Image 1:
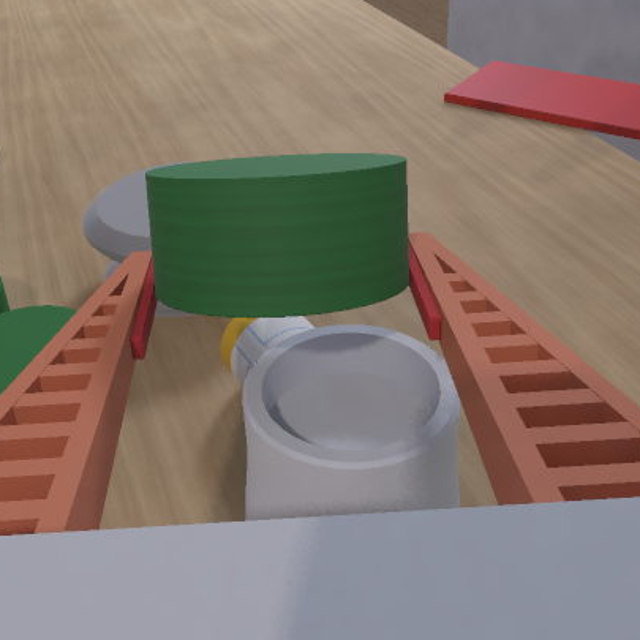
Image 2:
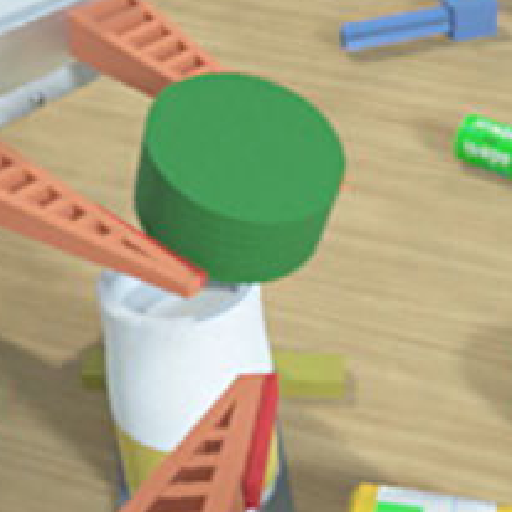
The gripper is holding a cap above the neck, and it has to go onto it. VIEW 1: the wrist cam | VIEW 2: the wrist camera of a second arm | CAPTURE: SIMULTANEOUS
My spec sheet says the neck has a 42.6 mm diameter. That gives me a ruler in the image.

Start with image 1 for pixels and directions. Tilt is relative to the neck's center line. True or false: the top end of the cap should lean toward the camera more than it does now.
True

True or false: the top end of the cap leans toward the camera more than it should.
False

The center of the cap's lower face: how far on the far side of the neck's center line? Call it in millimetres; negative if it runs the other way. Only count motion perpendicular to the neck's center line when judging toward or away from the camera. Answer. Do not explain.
+8.7

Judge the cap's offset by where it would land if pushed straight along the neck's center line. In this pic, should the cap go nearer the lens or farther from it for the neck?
Nearer

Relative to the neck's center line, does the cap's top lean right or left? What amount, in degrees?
0°

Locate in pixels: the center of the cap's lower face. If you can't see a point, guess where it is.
(281, 285)

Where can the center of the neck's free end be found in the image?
(349, 386)

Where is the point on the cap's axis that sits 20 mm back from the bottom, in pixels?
(276, 182)

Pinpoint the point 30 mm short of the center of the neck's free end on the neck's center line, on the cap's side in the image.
(348, 256)

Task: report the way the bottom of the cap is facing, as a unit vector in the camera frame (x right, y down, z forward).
[0.06, 0.98, 0.20]

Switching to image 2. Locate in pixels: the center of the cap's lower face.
(229, 209)

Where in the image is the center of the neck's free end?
(177, 277)

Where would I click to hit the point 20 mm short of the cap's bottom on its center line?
(245, 154)

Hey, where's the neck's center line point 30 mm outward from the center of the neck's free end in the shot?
(164, 178)

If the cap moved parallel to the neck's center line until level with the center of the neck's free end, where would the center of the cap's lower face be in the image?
(234, 268)

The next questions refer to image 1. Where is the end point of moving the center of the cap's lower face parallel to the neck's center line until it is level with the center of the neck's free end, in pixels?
(286, 360)

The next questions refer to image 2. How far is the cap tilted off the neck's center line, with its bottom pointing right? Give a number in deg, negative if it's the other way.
-14

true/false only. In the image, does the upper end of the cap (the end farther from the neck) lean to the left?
false

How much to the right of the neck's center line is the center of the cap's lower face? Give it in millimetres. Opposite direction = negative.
+15.1

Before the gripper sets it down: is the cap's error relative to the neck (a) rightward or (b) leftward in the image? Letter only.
a
